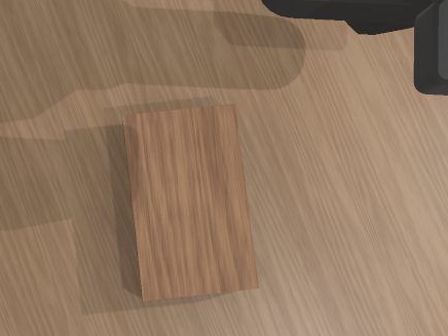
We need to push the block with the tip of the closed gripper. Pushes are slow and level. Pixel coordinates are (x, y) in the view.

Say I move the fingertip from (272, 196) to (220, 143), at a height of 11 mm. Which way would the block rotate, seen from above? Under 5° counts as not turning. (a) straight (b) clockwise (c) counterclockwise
c
